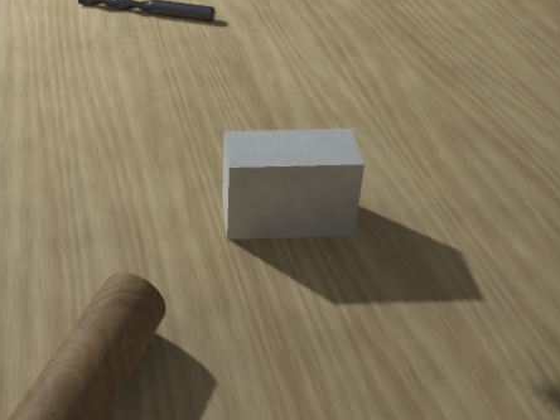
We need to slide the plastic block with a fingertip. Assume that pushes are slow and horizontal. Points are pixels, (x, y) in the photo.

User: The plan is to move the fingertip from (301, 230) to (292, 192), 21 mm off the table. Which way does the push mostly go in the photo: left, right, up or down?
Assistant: up

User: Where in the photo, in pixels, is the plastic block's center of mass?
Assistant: (289, 183)

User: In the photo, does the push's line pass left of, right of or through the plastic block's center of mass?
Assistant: Through it

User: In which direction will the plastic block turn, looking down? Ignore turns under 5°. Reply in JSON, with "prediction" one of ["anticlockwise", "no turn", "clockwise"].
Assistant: {"prediction": "no turn"}
